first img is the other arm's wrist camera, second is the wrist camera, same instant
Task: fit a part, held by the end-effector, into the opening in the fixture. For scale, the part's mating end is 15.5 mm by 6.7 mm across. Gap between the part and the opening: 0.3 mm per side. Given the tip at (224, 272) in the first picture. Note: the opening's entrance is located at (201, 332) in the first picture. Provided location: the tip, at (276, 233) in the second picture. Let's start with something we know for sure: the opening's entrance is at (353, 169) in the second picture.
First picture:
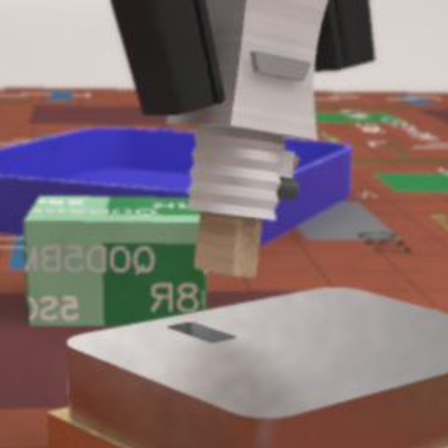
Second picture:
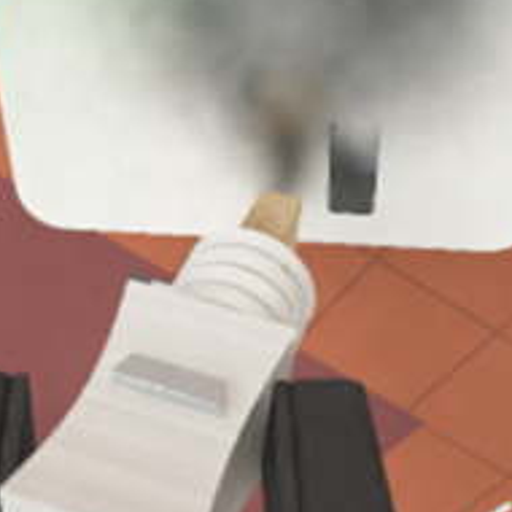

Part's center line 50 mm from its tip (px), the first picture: (251, 33)
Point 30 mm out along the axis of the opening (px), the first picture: (202, 188)
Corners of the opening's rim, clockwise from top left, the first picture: (164, 326), (191, 321), (239, 337), (212, 343)
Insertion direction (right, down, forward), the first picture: [-0.02, 0.94, 0.34]
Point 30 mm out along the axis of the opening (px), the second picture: (338, 291)
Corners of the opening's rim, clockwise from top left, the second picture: (330, 120), (381, 122), (374, 216), (327, 213)
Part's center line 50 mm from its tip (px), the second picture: (147, 489)
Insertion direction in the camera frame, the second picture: [0.19, -0.65, 0.74]
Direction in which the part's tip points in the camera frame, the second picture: [0.37, -0.67, 0.64]
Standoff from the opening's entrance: 10.3 mm
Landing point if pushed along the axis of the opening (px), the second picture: (284, 195)
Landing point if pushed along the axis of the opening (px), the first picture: (223, 319)
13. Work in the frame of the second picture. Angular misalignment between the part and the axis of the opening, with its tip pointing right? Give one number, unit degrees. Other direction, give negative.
+11
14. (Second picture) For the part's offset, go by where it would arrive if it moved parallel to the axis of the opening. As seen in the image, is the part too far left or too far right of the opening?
Too far left
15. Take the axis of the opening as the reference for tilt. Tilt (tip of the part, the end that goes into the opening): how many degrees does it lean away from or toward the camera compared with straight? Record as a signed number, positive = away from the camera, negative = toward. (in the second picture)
-5°
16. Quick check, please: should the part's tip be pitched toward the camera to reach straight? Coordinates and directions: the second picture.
No
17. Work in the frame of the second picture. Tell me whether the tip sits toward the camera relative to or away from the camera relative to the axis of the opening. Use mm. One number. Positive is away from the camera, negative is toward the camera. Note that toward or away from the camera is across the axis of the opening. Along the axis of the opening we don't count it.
+6.3
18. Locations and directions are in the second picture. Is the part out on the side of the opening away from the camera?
Yes
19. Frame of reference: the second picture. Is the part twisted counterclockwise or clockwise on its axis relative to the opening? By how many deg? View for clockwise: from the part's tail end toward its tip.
Clockwise, 7°
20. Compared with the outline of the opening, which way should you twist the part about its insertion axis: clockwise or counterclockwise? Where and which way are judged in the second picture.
Twist it counterclockwise.
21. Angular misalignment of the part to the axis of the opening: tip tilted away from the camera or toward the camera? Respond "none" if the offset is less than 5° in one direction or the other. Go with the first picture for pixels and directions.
Toward
